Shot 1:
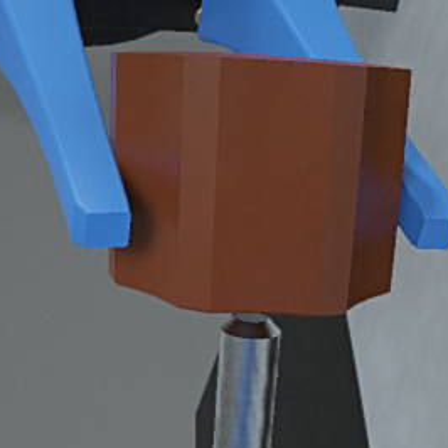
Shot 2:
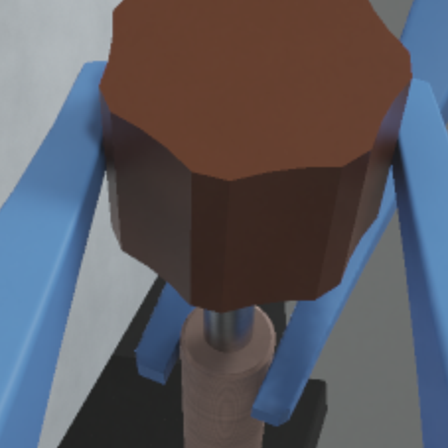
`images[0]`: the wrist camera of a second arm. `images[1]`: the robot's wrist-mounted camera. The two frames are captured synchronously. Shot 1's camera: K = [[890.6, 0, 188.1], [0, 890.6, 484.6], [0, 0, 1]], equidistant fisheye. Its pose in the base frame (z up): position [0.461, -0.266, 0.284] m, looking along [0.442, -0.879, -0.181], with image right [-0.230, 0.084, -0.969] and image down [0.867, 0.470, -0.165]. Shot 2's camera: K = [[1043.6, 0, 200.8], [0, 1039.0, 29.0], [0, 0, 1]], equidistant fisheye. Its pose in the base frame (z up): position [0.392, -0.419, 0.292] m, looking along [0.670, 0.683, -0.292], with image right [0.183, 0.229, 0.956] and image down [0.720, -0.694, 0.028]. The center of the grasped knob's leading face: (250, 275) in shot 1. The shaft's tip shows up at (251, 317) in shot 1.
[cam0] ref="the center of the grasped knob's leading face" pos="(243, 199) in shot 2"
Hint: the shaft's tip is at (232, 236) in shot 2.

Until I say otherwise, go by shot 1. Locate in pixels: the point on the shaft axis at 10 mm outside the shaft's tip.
(257, 225)
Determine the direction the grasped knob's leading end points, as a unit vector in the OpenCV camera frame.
[-0.03, 0.88, 0.48]
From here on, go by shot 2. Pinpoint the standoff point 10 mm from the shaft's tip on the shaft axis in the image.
(234, 183)
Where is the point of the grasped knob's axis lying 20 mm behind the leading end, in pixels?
(253, 74)
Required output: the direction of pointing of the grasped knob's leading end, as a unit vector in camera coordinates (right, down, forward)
[-0.02, 0.71, 0.71]
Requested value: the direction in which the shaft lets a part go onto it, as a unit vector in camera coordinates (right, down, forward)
[0.00, 0.70, 0.71]
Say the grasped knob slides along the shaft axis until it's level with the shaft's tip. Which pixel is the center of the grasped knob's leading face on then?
(242, 225)
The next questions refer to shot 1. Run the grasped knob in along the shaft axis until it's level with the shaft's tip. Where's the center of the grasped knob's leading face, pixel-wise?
(246, 321)
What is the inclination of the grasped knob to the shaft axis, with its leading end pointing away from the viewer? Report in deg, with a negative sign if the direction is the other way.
+1
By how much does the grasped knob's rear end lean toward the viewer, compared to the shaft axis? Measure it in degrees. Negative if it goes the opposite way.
+1
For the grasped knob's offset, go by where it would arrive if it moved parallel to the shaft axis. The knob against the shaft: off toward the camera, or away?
toward the camera
